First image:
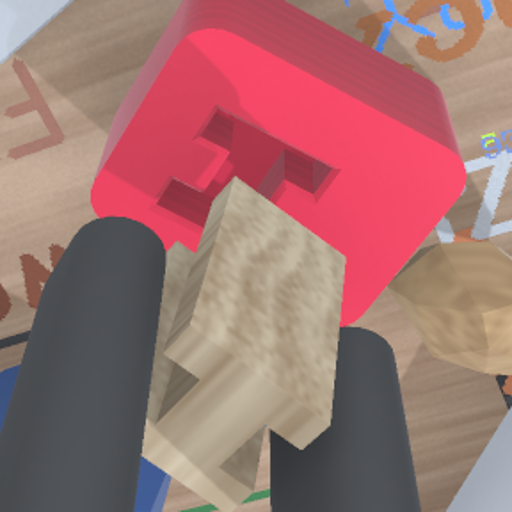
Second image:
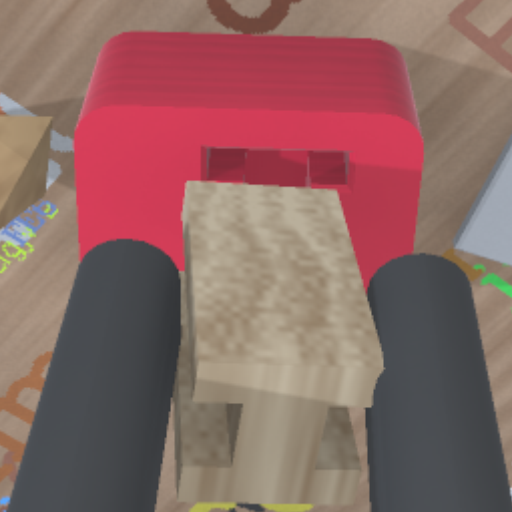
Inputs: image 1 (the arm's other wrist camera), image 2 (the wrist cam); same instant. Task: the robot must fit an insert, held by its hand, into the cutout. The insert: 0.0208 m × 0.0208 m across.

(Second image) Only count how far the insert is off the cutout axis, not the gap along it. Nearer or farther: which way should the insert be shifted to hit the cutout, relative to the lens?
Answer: Farther
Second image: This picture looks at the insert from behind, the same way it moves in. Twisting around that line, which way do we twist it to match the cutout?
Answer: Counterclockwise.
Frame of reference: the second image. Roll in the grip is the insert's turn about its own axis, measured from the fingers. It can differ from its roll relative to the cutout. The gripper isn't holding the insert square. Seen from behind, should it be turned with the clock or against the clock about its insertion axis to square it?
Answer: It should be turned against the clock.
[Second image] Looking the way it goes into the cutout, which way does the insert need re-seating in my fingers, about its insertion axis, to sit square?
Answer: Counterclockwise
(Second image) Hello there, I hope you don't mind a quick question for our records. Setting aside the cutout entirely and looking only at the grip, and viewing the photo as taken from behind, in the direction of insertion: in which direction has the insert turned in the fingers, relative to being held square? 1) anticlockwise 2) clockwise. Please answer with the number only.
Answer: 2
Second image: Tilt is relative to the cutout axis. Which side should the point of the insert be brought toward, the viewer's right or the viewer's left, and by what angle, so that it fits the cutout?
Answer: The viewer's right, 6°
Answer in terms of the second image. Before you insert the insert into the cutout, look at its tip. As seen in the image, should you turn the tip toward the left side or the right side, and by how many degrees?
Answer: The right side, 6 degrees
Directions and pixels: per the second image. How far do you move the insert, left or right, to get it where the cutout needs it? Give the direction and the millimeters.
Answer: 3 mm right
